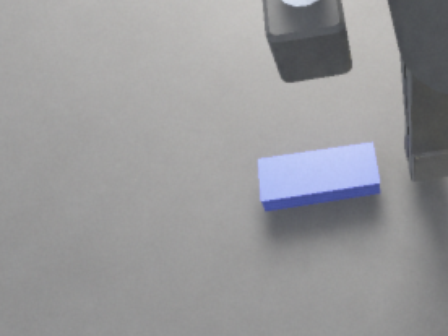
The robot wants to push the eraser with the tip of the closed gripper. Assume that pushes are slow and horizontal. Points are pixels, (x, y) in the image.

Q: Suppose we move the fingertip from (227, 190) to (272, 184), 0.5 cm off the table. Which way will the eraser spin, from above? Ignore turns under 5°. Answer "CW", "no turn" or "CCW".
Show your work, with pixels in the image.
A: In the image, it goes mostly right.
The center of mass is at (319, 176).
The push's line passes through the center of mass.
Pushing right, through the center of mass, slides it with almost no turn.
Answer: no turn
